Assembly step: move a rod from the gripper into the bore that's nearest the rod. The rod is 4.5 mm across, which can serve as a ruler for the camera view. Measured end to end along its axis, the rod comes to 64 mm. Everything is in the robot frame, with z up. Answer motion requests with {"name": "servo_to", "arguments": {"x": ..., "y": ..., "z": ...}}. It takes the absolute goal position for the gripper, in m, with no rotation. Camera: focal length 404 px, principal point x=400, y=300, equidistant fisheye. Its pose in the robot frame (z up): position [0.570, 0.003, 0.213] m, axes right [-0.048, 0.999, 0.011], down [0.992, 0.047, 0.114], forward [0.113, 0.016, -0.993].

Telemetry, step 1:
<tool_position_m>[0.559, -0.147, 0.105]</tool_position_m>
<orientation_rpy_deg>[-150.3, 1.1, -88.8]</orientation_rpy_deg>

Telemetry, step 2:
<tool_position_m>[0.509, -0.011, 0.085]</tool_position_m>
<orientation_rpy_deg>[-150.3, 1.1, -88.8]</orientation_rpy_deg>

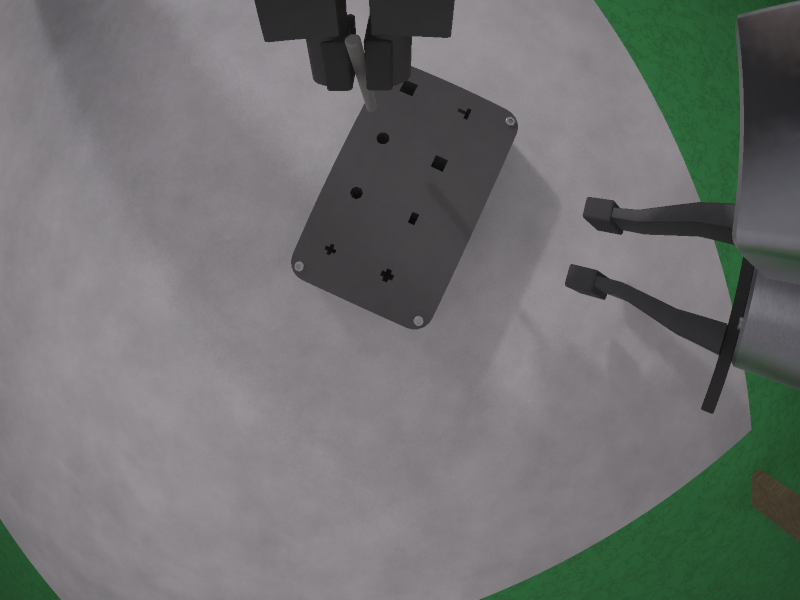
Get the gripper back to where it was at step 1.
{"name": "servo_to", "arguments": {"x": 0.559, "y": -0.147, "z": 0.105}}

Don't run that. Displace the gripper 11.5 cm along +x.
{"name": "servo_to", "arguments": {"x": 0.624, "y": -0.011, "z": 0.085}}

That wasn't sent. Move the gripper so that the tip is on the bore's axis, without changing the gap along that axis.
{"name": "servo_to", "arguments": {"x": 0.516, "y": -0.007, "z": 0.085}}
